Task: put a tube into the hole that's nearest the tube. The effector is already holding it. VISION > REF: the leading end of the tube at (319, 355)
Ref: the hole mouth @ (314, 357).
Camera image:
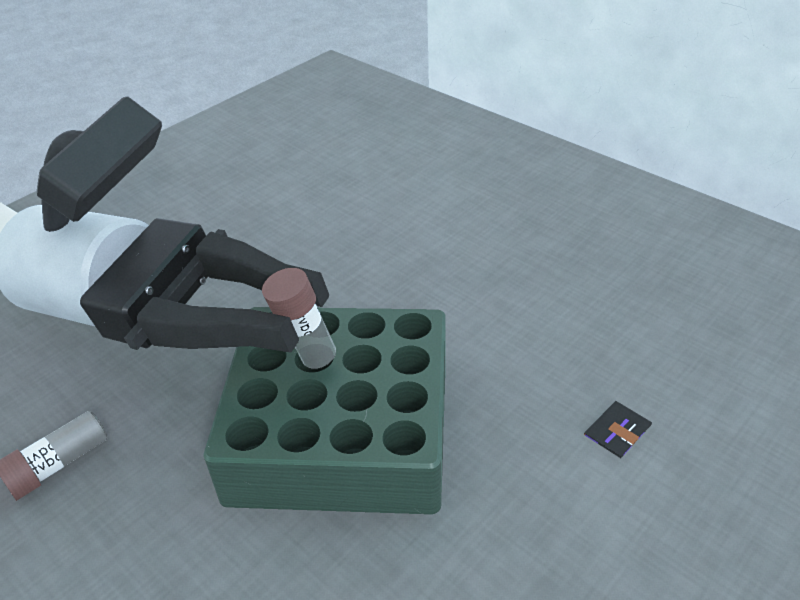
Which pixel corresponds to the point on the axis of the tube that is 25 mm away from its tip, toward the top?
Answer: (304, 325)

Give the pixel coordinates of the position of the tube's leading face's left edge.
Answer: (304, 360)

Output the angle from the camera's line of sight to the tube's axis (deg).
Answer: 45.5

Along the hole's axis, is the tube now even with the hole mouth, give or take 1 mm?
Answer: no

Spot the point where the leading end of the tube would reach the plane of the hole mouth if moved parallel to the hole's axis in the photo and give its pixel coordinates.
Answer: (320, 363)

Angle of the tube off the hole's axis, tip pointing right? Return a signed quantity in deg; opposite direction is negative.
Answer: +12.1

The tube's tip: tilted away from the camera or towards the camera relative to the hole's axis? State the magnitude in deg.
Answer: 0.1° away

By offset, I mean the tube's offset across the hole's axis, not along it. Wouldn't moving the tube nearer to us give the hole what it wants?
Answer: No

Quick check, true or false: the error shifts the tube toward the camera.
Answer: True

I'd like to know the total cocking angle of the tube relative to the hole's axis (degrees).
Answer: 12.1
